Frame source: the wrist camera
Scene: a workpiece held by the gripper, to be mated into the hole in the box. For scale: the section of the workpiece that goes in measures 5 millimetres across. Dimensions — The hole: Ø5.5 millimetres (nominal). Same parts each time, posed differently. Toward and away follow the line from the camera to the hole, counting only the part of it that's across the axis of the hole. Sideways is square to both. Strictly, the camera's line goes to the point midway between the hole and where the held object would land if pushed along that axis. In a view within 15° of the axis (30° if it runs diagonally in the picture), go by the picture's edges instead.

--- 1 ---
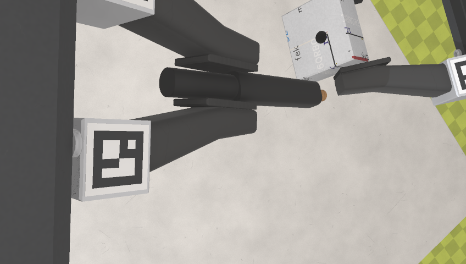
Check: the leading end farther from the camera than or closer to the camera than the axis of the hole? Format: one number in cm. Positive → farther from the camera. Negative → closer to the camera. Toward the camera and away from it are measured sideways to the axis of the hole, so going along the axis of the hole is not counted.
-0.88
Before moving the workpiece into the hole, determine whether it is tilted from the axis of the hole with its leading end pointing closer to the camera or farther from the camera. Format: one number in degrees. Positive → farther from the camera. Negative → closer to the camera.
-5
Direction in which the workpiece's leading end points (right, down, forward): [0.73, -0.02, 0.68]

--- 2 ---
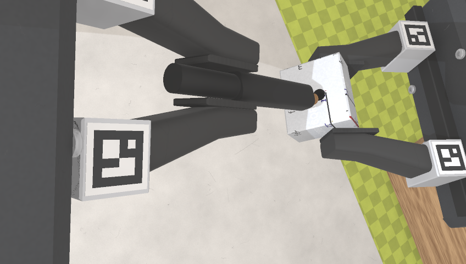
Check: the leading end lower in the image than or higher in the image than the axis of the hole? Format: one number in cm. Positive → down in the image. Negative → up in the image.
0.35
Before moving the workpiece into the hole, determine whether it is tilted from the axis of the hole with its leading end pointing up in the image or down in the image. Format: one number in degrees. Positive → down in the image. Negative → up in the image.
-12
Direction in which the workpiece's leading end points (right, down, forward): [0.67, 0.01, 0.74]

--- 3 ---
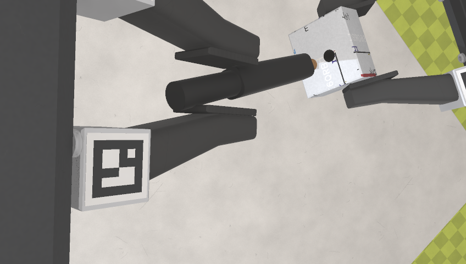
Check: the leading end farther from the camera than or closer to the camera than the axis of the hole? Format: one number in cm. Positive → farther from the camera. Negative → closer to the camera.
0.13
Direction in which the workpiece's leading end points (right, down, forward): [0.65, -0.25, 0.72]

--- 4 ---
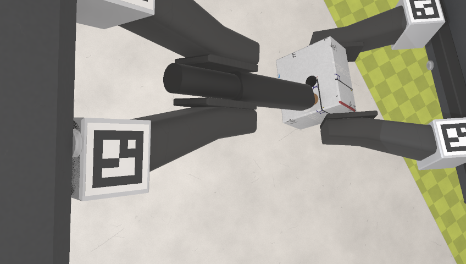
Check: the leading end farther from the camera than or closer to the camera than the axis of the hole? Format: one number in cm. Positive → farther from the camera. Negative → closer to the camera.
-0.65
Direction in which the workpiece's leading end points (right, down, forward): [0.67, 0.01, 0.74]

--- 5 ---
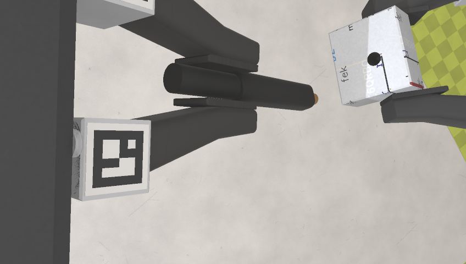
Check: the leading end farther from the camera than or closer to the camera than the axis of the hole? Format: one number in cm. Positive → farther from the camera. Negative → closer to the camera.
1.84
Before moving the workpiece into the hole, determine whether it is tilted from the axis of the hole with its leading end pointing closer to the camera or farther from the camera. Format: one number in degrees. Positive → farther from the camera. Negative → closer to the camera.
0
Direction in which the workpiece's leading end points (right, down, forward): [0.67, 0.01, 0.74]
